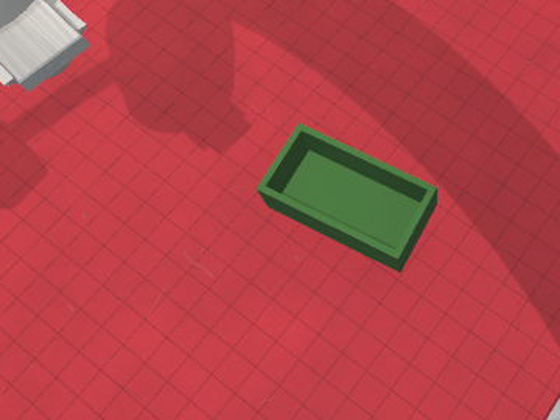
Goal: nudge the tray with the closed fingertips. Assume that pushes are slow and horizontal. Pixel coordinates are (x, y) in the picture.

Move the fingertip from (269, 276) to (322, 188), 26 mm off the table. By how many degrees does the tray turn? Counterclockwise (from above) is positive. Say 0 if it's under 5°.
-22
